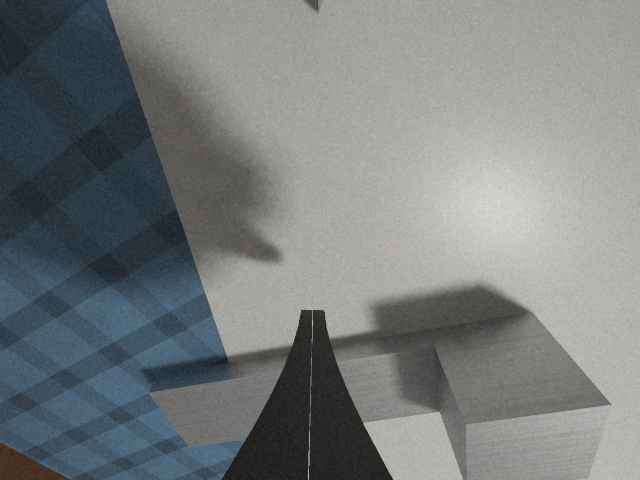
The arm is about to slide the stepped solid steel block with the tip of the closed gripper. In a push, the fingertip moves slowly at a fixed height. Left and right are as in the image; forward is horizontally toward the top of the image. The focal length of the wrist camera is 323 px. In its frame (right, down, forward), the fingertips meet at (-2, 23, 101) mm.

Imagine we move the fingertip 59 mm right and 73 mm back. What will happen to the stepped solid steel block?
It slides along with almost no turn.

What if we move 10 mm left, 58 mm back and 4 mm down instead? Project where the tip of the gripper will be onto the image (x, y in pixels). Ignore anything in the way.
(289, 418)

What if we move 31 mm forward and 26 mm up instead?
(308, 285)
